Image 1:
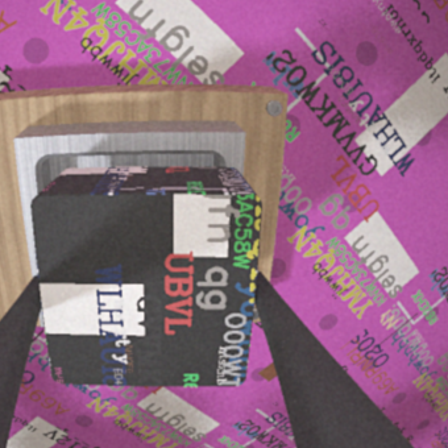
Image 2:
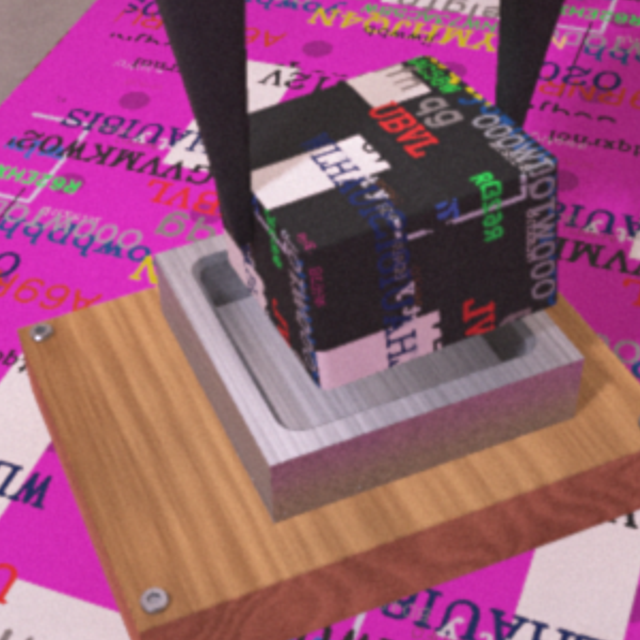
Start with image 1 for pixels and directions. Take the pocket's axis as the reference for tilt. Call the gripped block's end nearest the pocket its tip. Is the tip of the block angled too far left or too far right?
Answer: Too far right

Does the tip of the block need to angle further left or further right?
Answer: Further left

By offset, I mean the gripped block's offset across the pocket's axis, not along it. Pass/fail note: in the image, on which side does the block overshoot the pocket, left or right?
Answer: Right

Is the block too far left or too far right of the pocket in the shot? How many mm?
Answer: Right, 6.8 mm

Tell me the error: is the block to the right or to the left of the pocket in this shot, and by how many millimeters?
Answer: To the right, 6.8 millimeters

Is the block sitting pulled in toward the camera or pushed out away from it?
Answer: Pushed out away from the camera, 1.5 mm.

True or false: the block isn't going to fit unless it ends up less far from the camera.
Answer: True

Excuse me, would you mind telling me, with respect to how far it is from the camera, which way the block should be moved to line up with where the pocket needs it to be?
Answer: Nearer the camera

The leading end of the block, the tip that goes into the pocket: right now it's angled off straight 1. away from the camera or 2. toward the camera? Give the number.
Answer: 1

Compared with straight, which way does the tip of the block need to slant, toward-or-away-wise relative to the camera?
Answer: Toward the camera
